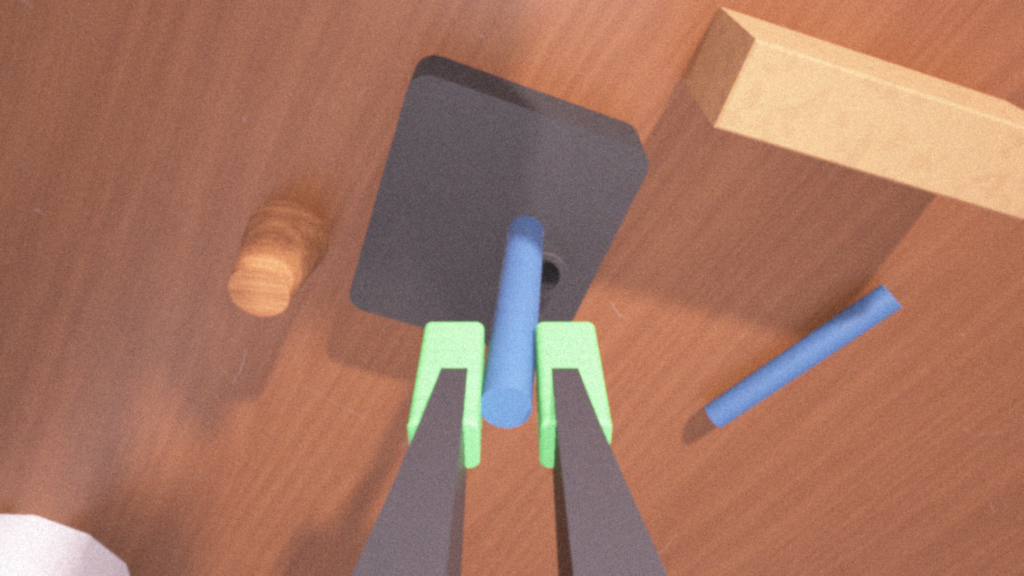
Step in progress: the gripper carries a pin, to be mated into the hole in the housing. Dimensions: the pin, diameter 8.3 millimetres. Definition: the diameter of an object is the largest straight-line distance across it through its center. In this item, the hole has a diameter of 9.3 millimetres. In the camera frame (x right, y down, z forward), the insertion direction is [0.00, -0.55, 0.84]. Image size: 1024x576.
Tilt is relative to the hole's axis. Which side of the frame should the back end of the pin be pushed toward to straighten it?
Right
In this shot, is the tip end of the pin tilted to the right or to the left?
It's tilted to the right.
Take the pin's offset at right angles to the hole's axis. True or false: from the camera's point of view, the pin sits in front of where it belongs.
True
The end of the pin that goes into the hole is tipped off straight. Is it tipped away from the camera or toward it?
away
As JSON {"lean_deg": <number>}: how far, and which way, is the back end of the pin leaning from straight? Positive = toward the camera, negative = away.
{"lean_deg": 3.4}
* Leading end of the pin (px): (526, 232)
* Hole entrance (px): (541, 276)
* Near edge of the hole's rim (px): (540, 260)
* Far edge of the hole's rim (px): (542, 291)
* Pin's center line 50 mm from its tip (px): (511, 359)
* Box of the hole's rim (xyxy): [522, 260, 560, 291]
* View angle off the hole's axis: 32.4°
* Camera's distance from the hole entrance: 17.6 cm
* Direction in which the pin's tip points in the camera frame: [0.07, -0.50, 0.86]
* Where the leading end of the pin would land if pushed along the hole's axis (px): (525, 225)
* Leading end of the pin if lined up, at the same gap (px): (541, 283)
